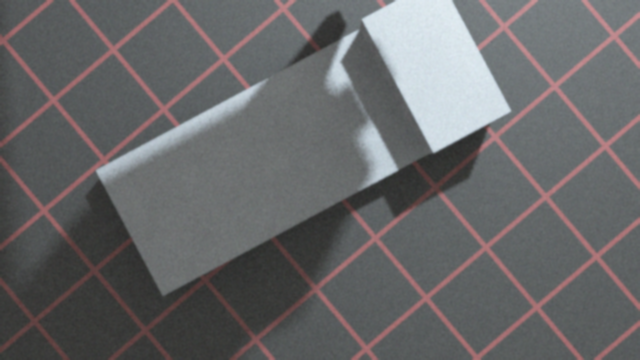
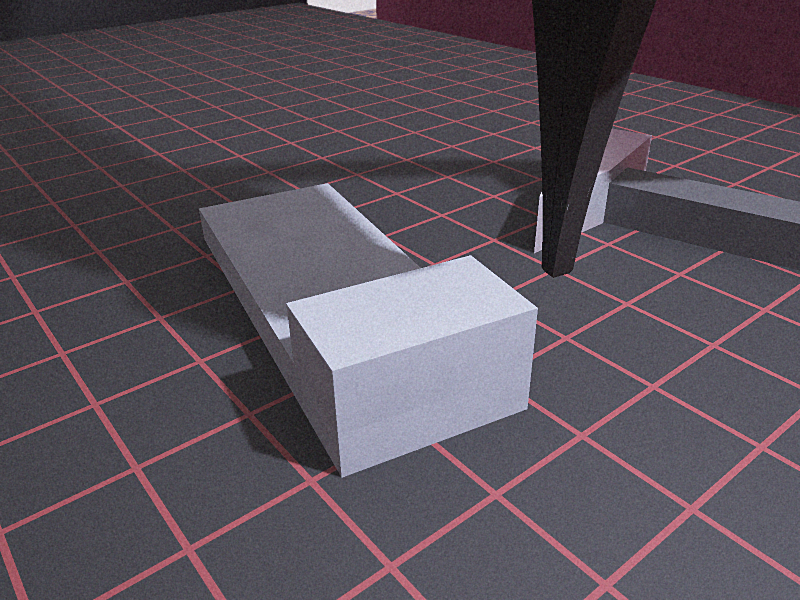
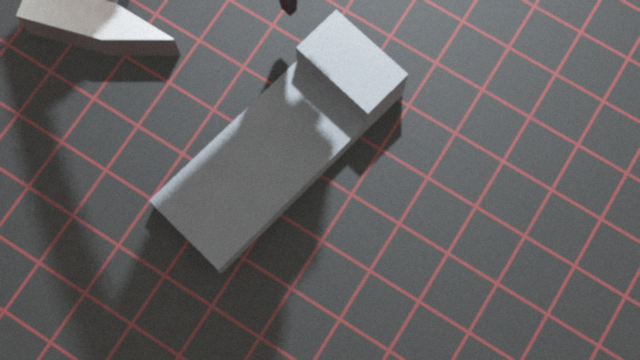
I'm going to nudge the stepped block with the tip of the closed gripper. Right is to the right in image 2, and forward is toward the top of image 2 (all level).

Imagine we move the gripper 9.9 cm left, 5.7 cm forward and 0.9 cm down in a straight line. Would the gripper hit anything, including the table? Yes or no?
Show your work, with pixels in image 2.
Path of the gripper's tip: (556, 272) to (265, 224)
Height above the table: 3.1 cm to 2.2 cm
Nothing is in the way.
Answer: No
